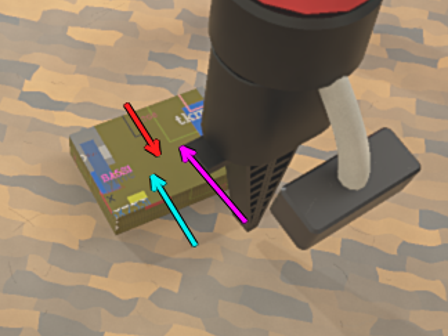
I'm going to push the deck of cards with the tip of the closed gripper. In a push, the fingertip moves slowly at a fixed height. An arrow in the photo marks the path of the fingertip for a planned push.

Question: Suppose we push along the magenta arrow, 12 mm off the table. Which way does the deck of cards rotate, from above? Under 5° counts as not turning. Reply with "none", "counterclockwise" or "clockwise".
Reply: counterclockwise
